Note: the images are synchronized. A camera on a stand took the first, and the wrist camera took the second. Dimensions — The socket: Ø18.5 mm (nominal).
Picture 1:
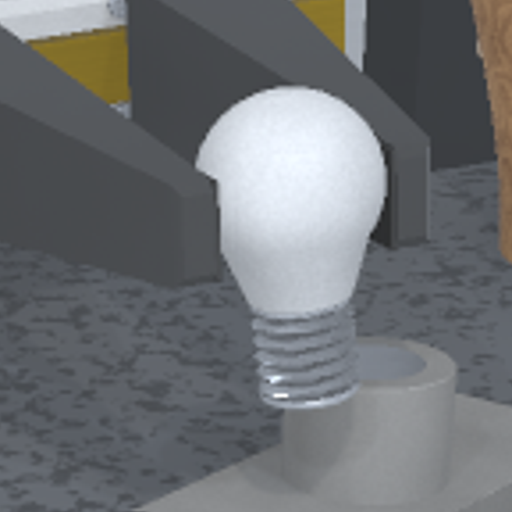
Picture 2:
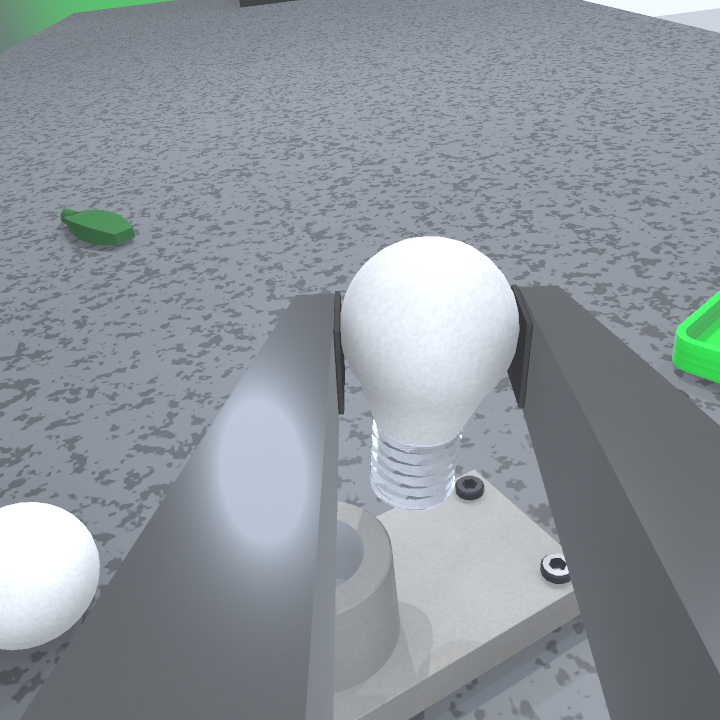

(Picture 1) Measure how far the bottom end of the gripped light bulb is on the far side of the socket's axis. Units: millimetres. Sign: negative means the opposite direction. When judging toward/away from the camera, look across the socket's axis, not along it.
-22.0

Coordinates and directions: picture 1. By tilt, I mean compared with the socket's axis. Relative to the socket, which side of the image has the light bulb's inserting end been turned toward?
Right

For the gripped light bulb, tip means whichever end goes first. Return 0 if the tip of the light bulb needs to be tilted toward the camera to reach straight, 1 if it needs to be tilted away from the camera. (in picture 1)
0
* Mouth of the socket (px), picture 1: (371, 361)
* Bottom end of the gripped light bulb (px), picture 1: (310, 391)
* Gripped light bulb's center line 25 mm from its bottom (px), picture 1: (295, 248)
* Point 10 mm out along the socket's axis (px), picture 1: (374, 306)
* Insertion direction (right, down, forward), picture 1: [0.03, 0.93, 0.36]
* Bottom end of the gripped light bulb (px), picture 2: (411, 483)
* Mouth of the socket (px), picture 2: (313, 553)
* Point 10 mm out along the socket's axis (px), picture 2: (306, 513)
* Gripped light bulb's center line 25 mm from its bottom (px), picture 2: (422, 379)
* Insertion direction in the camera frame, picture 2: [0.10, 0.84, 0.53]
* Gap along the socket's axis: 1.9 mm
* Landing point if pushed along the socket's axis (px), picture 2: (411, 490)
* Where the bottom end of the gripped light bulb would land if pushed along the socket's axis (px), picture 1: (309, 402)

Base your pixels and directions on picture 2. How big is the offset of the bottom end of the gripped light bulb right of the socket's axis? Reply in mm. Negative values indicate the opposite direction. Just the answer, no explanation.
20.1
